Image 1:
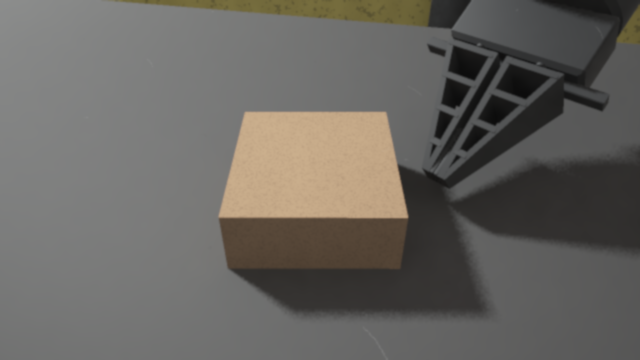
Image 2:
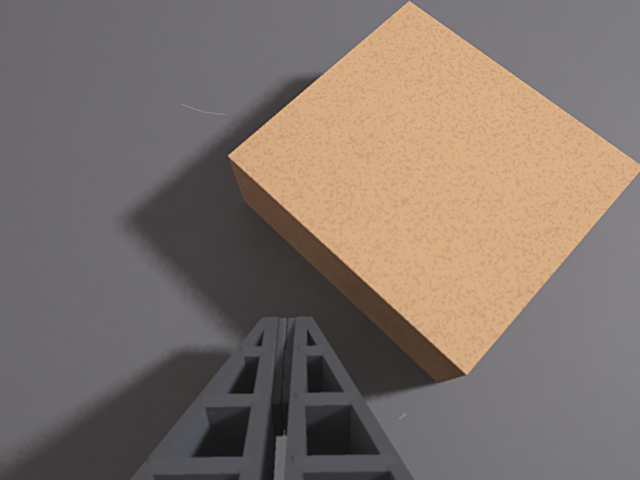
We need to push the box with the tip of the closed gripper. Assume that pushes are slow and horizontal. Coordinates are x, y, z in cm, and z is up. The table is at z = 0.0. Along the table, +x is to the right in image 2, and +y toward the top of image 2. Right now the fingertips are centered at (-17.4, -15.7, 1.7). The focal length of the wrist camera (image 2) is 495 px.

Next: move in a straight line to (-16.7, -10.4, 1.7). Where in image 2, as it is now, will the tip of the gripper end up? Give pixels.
(313, 172)

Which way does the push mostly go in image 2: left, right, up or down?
up

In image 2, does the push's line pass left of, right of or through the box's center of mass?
Left of it

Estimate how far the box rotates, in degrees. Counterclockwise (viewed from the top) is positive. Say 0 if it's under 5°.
-25
